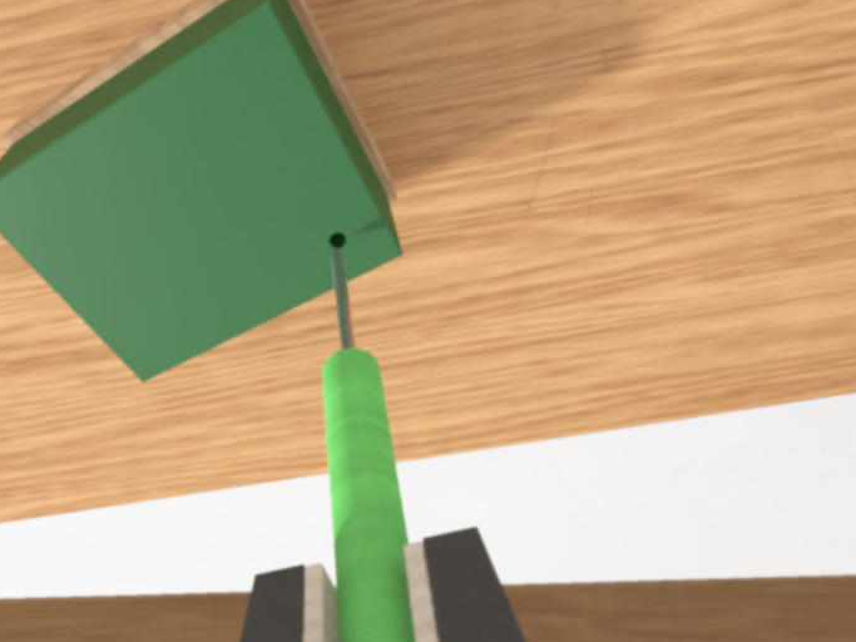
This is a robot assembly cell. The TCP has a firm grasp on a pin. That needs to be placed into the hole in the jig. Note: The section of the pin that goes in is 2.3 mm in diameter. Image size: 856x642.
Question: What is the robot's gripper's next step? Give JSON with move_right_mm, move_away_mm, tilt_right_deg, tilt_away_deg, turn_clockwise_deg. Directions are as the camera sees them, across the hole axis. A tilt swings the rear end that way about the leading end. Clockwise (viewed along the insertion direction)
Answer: {"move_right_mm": 0.4, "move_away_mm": -0.2, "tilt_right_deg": 0, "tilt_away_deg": 0, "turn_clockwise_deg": 0}
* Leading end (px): (336, 247)
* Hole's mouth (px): (337, 240)
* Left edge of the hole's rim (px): (329, 241)
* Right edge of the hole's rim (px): (346, 239)
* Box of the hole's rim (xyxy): [329, 232, 346, 248]
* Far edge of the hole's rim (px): (338, 248)
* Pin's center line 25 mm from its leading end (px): (345, 325)
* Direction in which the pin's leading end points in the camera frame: [-0.04, -0.66, 0.75]
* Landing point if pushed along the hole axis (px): (335, 241)
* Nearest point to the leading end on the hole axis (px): (338, 246)
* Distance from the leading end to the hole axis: 0 mm
